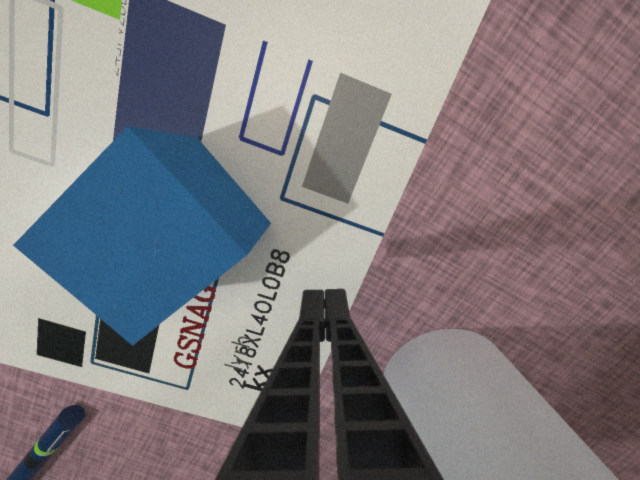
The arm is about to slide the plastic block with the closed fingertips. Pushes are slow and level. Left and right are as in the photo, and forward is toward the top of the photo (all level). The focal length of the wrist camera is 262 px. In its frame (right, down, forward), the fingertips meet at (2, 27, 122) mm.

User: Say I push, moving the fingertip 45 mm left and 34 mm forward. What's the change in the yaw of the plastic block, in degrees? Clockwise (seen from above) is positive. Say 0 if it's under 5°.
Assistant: -21

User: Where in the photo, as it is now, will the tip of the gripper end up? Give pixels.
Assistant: (219, 226)

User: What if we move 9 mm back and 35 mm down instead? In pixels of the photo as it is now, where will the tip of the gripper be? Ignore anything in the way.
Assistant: (323, 282)

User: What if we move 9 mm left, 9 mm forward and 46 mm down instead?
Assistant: (308, 248)

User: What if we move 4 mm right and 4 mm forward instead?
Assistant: (333, 290)

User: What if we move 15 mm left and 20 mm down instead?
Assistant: (296, 279)

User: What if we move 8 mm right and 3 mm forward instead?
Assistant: (341, 293)

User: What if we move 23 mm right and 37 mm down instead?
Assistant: (362, 266)

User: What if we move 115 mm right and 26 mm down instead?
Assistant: (529, 275)
